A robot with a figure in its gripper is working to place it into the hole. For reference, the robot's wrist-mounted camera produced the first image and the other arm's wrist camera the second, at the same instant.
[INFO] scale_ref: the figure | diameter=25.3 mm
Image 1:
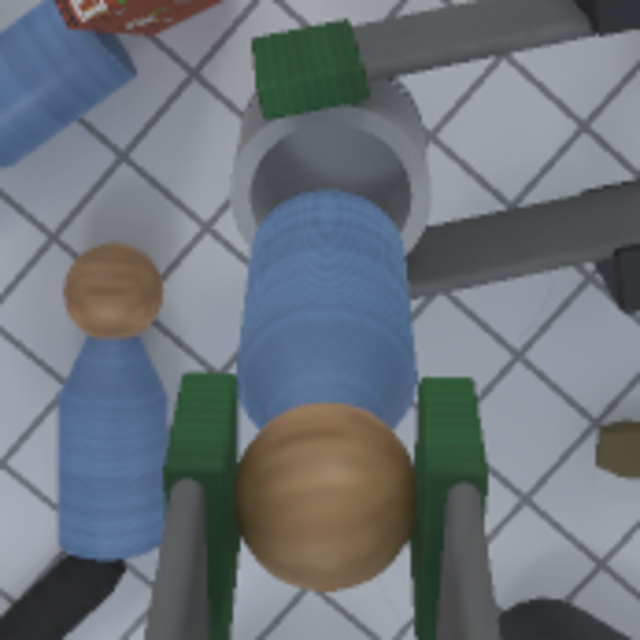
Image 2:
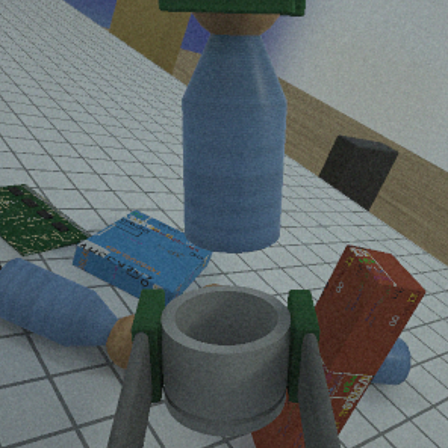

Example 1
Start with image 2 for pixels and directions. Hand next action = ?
It's lined up and straight, so guide it straight in.
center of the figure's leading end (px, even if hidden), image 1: x=327, y=259
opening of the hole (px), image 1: x=331, y=198
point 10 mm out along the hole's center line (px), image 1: x=330, y=223
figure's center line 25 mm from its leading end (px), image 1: x=327, y=341
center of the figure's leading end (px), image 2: x=232, y=234
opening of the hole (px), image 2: x=226, y=315
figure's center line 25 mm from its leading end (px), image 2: x=233, y=141
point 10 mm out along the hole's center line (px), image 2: x=226, y=284
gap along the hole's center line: 2.50 cm
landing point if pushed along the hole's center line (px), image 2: x=230, y=315
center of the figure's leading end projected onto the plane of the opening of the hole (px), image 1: x=329, y=191
